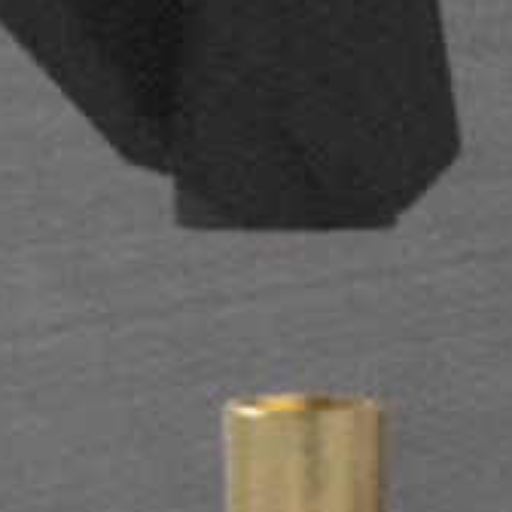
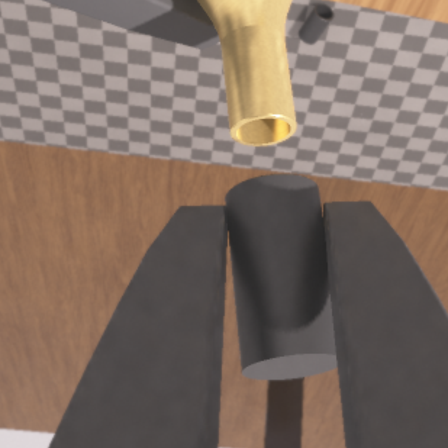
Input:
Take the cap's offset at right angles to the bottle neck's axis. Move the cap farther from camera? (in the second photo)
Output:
Yes
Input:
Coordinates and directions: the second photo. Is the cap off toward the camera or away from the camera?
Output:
toward the camera
